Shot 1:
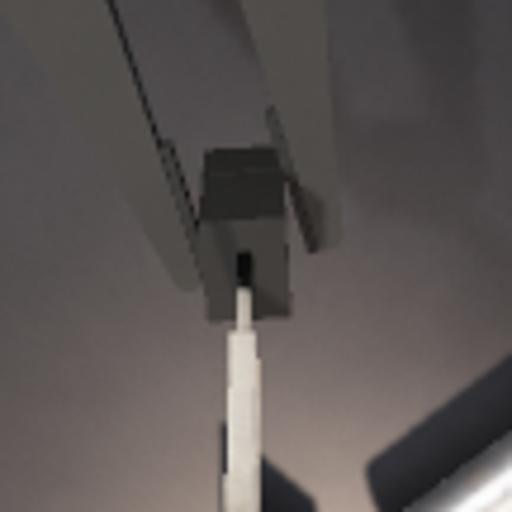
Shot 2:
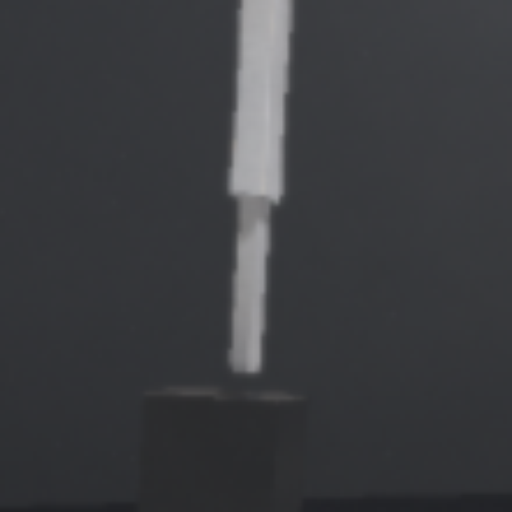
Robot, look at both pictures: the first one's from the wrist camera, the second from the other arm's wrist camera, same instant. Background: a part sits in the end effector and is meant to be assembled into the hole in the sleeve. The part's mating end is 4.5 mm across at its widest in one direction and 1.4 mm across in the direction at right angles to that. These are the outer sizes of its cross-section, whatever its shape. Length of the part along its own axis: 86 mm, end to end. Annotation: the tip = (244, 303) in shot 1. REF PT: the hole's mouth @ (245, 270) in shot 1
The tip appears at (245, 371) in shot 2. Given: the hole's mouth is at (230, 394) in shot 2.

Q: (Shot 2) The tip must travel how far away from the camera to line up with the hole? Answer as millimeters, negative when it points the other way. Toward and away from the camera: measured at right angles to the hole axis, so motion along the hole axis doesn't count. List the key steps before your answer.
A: Shot 2: tip at (245, 371), hole at (230, 394)
Shot 1: tip at (244, 303), hole at (245, 270)
Let g be the gap along the axis, d the offset away from shot 2's camera, and s the offset to the right in shot 2
s ≈ 1.1 mm
In shot 2 it looks 1.9 mm out along the axis: 1.0 g + 0.04 d = 1.9
In shot 1 it looks 3.9 mm out along the axis: 0.43 g + 0.86 d + 0.27 s = 3.9
Solving: g = 1.8 mm, d = 3.3 mm
Final answer: -3.3

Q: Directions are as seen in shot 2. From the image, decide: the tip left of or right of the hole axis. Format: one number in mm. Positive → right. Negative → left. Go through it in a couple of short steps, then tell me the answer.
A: Tip at (245, 371), hole at (230, 394)
Gap along the axis ≈ 1.8 mm
Pushed straight in, it lands at (243, 393)
Its miss has a component of 13.3 px right
Scale that way ≈ 12.6 px/mm
Offset = 13.3 / 12.6 = 1.1 mm
Final answer: 1.1

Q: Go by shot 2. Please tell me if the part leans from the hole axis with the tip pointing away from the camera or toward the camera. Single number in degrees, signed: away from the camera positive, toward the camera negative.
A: 0

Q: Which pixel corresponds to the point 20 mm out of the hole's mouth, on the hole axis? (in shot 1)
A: (244, 351)

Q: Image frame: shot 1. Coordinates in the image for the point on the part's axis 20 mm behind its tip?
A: (244, 387)

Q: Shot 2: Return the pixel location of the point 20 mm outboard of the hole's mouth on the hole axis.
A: (246, 140)

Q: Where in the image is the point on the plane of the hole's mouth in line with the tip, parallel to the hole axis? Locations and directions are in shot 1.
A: (244, 296)
